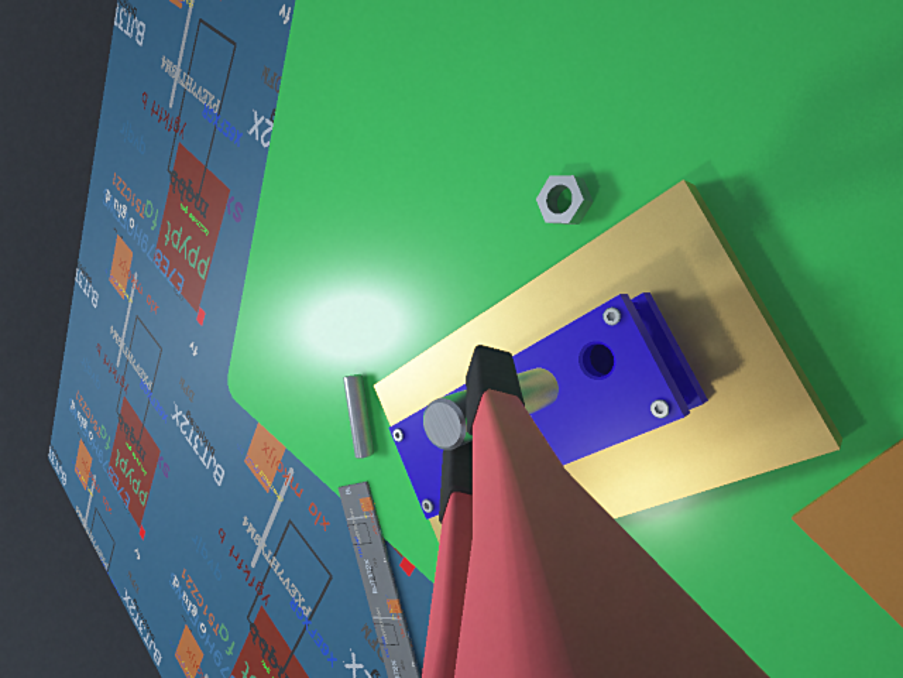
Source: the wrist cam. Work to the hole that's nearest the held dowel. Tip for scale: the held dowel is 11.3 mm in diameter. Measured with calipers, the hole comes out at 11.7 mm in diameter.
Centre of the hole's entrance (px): x=596, y=360
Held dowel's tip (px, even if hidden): x=541, y=387
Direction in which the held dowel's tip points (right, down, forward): [0.56, -0.10, 0.82]
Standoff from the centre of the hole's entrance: 44 mm
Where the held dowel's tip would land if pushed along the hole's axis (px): x=602, y=367
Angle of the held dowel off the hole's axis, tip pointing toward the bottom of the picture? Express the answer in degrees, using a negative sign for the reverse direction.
-1
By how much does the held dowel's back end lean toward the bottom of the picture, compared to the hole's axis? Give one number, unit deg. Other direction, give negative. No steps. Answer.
+1
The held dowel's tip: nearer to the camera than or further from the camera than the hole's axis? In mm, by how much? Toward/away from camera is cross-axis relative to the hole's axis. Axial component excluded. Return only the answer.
1 mm nearer
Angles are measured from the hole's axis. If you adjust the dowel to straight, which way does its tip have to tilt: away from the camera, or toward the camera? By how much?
Toward the camera, 3 degrees
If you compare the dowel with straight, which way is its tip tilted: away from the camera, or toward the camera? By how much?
Away from the camera, 3 degrees
